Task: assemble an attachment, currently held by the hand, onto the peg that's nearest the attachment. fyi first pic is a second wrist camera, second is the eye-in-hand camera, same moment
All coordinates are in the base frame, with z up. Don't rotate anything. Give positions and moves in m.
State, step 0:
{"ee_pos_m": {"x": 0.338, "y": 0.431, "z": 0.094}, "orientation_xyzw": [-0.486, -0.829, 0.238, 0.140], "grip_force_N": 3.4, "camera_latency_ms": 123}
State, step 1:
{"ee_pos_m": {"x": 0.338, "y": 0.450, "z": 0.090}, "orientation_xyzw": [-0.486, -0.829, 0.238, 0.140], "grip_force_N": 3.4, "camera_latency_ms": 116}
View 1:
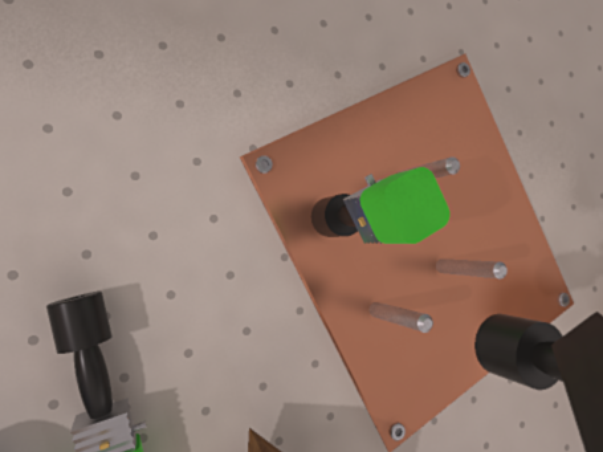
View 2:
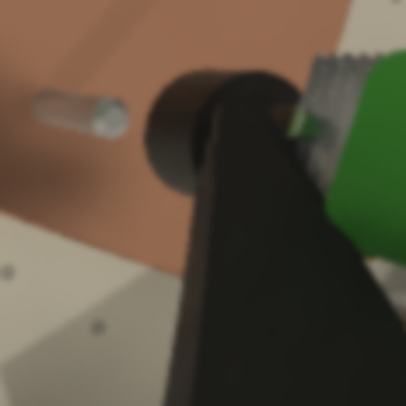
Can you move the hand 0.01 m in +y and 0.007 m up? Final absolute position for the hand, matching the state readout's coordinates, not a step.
{"x": 0.338, "y": 0.460, "z": 0.097}
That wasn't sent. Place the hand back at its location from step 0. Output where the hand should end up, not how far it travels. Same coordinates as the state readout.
{"x": 0.338, "y": 0.431, "z": 0.094}
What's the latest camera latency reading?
116 ms
